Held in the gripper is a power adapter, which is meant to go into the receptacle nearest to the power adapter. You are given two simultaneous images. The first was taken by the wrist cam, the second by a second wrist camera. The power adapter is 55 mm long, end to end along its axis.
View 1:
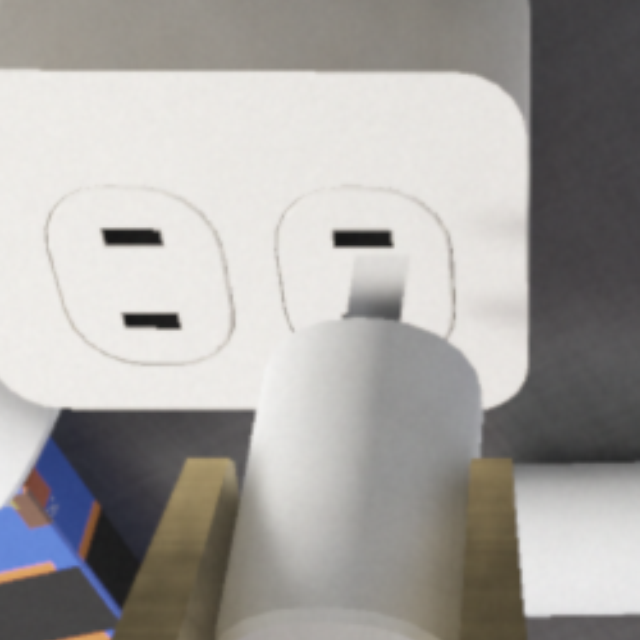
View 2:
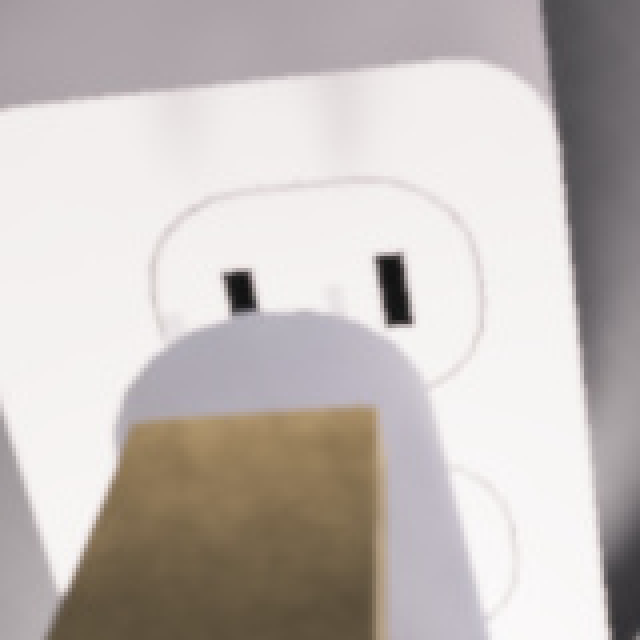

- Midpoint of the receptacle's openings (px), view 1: [366, 281]
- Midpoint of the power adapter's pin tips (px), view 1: [387, 297]
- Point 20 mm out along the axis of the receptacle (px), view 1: [351, 382]
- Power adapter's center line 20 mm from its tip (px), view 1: [371, 420]
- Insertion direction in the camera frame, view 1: [0.01, -0.72, 0.69]
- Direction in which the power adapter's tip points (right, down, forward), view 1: [0.03, -0.80, 0.60]
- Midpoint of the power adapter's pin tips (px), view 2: [259, 329]
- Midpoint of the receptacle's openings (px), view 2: [319, 298]
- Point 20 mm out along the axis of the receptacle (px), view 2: [315, 441]
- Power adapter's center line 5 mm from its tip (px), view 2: [264, 364]
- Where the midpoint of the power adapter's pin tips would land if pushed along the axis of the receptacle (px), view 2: [262, 267]
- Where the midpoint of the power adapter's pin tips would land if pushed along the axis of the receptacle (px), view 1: [392, 254]

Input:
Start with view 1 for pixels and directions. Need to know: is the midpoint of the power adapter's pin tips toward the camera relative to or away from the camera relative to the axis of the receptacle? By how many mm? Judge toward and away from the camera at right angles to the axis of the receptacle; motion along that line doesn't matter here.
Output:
4.7 mm toward

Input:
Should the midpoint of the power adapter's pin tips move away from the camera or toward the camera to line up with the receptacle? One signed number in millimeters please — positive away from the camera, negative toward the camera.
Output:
4.7

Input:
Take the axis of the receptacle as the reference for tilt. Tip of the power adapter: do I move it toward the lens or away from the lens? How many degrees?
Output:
Away from the lens, 7°

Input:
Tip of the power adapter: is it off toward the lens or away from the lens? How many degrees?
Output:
Toward the lens, 7°

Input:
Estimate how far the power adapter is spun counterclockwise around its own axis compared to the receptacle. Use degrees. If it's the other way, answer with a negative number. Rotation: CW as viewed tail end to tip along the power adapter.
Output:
0
